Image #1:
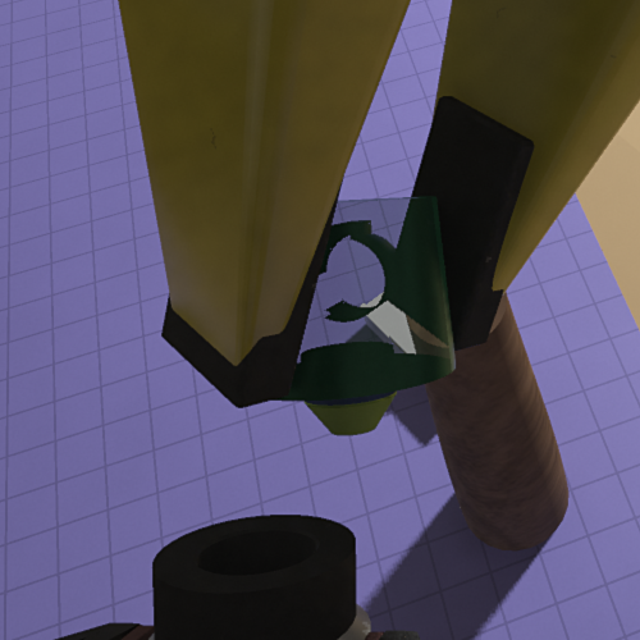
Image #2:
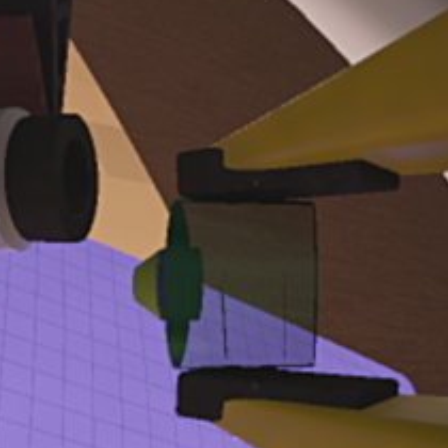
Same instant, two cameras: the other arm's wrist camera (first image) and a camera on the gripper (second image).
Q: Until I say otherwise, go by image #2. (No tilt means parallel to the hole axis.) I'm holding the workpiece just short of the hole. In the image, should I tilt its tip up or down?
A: Up
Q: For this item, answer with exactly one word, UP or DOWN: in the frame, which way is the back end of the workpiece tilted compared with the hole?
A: UP
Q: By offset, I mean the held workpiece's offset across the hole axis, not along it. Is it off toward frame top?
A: No
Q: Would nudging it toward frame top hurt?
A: No
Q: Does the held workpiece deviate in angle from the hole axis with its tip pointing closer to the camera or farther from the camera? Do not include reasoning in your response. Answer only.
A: Closer
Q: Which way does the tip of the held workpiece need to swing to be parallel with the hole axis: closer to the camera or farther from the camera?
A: Farther
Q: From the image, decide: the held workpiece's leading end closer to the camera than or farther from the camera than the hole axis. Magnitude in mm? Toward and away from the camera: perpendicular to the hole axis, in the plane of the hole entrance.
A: 2 mm farther
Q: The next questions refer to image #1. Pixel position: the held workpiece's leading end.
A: [353, 429]
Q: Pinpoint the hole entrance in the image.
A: [257, 549]
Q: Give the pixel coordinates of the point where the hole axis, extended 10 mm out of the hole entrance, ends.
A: [255, 457]
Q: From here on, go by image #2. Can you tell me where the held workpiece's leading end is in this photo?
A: [136, 284]
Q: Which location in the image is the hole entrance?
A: [77, 177]
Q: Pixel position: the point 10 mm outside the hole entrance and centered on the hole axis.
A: [139, 176]
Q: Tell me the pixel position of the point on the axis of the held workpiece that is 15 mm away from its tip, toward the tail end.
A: [232, 284]
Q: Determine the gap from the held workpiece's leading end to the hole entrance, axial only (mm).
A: 9
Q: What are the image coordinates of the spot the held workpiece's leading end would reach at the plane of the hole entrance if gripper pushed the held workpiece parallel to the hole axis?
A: [82, 281]
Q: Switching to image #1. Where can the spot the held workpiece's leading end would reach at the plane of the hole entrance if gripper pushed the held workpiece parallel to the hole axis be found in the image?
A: [354, 499]
